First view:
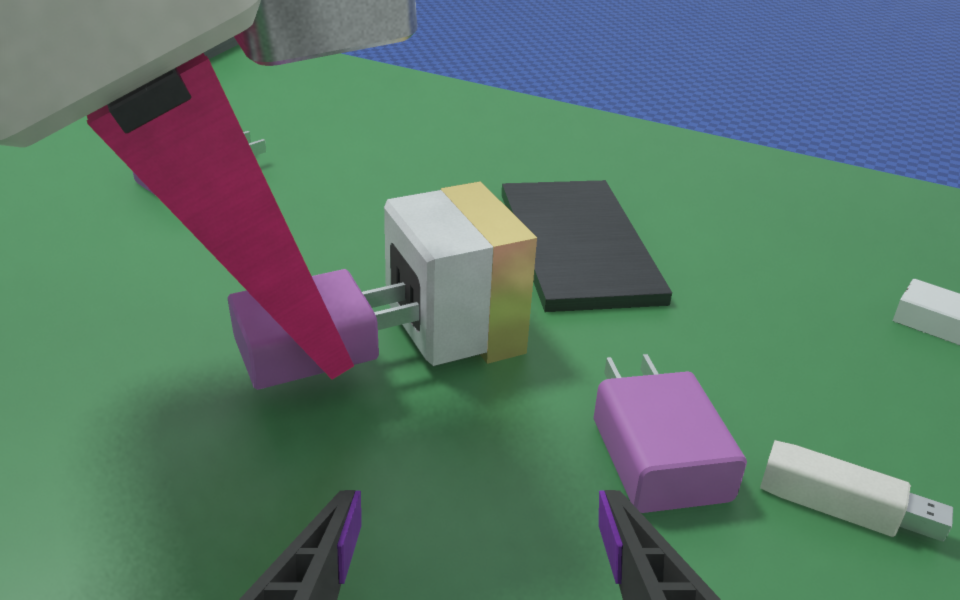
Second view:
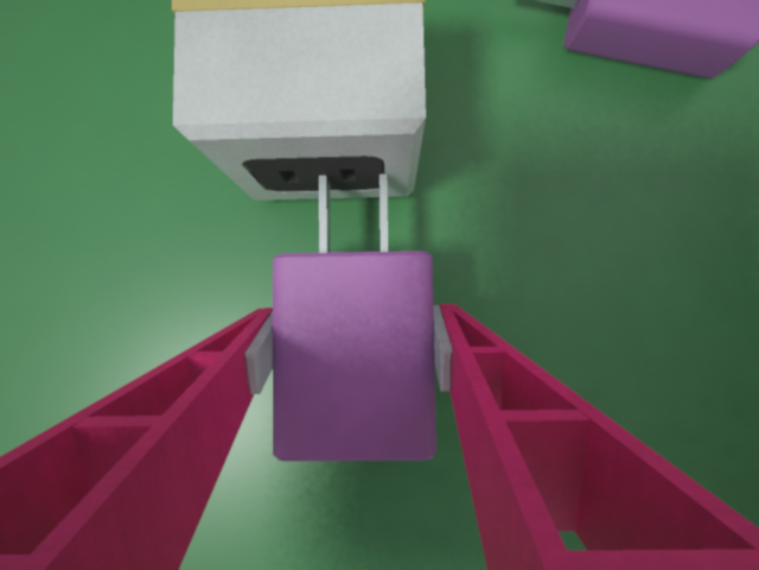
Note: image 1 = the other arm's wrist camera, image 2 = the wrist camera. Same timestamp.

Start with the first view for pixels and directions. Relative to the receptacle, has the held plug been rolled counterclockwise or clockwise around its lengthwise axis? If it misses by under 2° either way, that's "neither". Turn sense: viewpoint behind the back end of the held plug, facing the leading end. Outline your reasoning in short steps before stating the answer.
Across its leading end, its midline runs from x=411, y=293 to x=412, y=308
Matched to the receptacle, that would run from x=411, y=293 to x=412, y=308
So it's rolled about 0°
Answer: neither

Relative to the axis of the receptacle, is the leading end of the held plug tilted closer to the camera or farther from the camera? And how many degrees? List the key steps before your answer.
Leading end at x=412, y=300
50 mm back along its center line: x=263, y=336
If it were straight, that would be at x=263, y=333
The difference has a component of 0.4 px farther from the camera
At about 0.47 px/mm, that's 0.4 / 0.47 = 0.9 mm
Its back end leans asin(0.9 / 50) = 1° that way, so its leading end points closer to the camera
Answer: Closer, 1°

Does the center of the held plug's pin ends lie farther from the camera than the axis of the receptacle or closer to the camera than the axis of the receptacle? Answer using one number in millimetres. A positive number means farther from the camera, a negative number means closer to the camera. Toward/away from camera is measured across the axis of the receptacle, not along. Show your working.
The first view: leading end at x=412, y=300, receptacle at x=404, y=287
The second view: leading end at x=354, y=178, receptacle at x=319, y=176
Let g be the gap along the axis, d the offset away from the first view's camera, and s the offset downward in the first view
s ≈ 5.1 mm
In the first view it looks -1.4 mm out along the axis: 0.95 g + 0.3 d = -1.4
In the second view it looks 7.5 mm across the axis (right is positive): -0.72 d + 0.7 s = 7.5
Solving: g = 0.3 mm, d = -5.5 mm
Answer: -5.5

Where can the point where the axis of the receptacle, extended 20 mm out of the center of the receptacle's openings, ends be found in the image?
x=348, y=299

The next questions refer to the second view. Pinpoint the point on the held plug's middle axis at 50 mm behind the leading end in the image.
x=356, y=413

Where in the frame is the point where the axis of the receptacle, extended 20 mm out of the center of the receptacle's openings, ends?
x=319, y=269

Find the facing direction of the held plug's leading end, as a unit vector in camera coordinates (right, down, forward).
[-0.01, -1.00, 0.07]

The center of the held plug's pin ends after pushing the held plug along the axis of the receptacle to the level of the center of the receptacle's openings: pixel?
x=354, y=176

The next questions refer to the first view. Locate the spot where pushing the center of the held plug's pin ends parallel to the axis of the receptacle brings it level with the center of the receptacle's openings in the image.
x=412, y=300
